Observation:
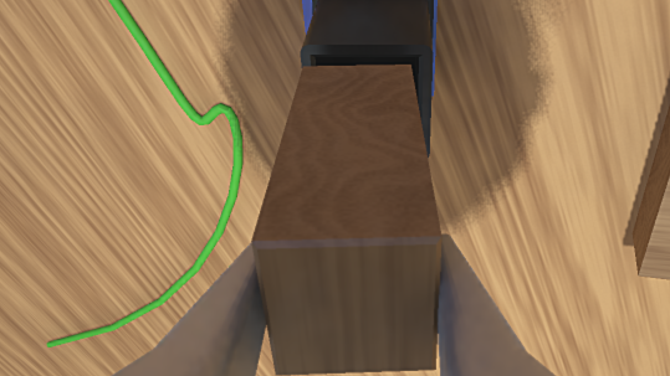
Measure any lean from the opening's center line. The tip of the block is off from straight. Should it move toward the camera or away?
toward
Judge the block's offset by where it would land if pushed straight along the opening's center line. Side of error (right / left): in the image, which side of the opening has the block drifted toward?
Left
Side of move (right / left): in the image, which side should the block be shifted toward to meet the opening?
Right
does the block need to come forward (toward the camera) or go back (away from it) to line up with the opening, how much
back, 4 mm
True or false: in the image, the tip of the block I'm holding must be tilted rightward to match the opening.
True
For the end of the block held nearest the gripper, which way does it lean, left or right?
right
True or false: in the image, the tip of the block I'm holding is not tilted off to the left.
False
